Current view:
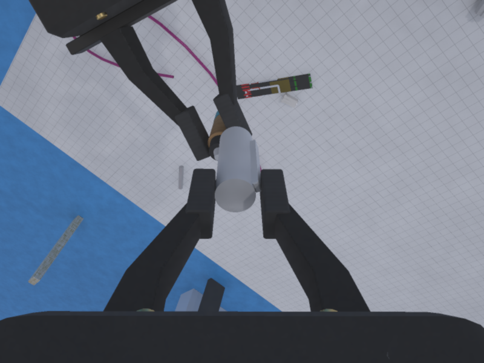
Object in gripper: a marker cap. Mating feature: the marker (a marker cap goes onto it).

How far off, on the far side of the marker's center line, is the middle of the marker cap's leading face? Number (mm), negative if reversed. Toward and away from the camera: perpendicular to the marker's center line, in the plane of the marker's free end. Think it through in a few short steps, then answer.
Leading end at x=236, y=141, marker at x=218, y=157
Gap along the axis ≈ 5.3 mm
Pushed straight on, it lands at x=237, y=135
Its miss has a component of 25.8 px toward the camera
Scale that way ≈ 1.69 px/mm
Offset = 25.8 / 1.69 = 15.3 mm
So: -15.3
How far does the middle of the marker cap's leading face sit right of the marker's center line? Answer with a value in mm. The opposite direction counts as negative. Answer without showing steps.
7.0
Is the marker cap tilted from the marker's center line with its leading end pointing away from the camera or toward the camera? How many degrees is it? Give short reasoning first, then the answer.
If it were straight, the marker cap would be seen about 31° from end-on
It's seen about 27° from end-on
Its back end leans 31 - 27 = 4° toward the camera, so its leading end points away from the camera
So: 4° away
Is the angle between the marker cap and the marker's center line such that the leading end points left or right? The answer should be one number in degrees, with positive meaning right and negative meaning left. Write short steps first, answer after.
Leading end at x=236, y=141
30 mm back along its center line: x=235, y=174
If it were straight, that would be at x=229, y=177
The difference has a component of 5.4 px right
At about 2.41 px/mm, that's 5.4 / 2.41 = 2.2 mm
Its back end leans asin(2.2 / 30) = 4° that way, so its leading end points left
So: -4
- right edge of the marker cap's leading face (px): x=251, y=144
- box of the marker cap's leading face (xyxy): [219, 126, 252, 155]
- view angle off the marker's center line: 34°
